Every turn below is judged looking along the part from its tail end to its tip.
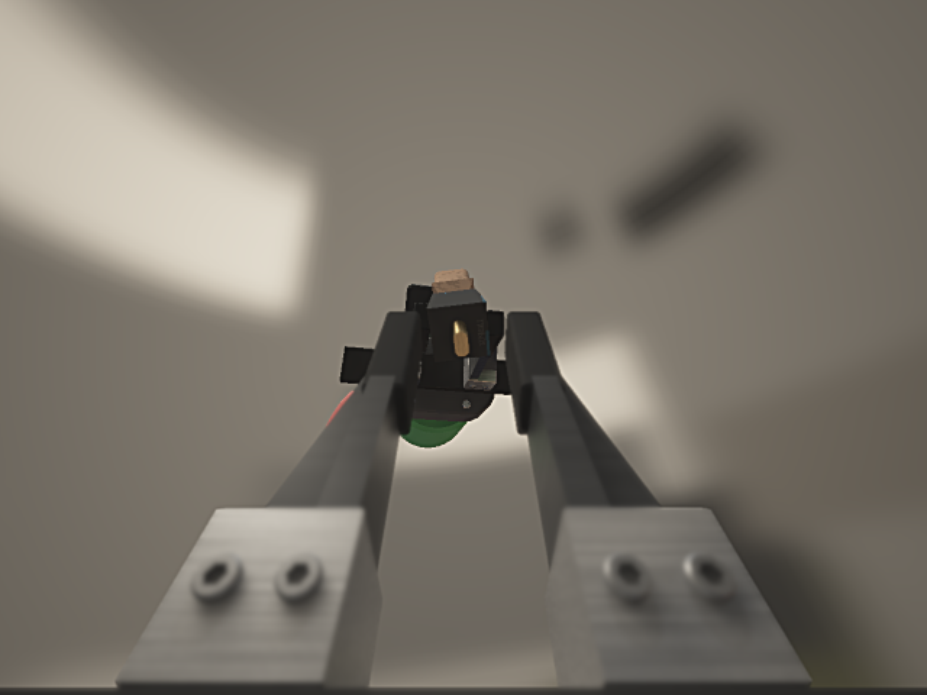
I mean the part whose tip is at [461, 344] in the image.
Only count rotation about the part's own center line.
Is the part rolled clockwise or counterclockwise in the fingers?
clockwise
